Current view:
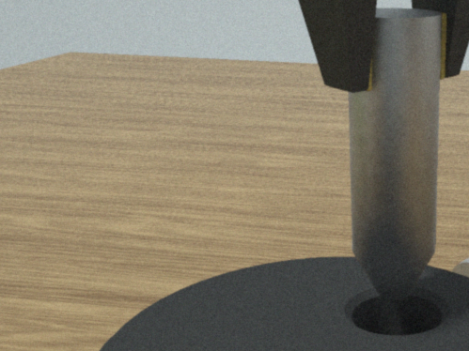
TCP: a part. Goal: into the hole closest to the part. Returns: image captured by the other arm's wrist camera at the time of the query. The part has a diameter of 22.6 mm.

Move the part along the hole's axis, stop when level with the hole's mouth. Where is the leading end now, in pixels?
[394, 310]
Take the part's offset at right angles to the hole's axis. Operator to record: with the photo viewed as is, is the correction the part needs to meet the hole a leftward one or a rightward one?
Rightward
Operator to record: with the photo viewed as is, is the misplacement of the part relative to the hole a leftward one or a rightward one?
Leftward
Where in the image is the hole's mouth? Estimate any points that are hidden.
[397, 308]
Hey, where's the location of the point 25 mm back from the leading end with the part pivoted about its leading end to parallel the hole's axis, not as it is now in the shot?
[394, 209]
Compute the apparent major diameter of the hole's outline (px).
91
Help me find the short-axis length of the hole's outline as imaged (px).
43
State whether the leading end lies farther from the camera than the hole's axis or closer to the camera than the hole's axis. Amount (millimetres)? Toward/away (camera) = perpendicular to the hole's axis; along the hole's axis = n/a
1 mm closer
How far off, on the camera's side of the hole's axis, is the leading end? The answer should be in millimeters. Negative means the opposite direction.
1
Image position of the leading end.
[394, 293]
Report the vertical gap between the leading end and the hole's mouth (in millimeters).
5
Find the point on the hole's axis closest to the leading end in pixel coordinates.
[397, 291]
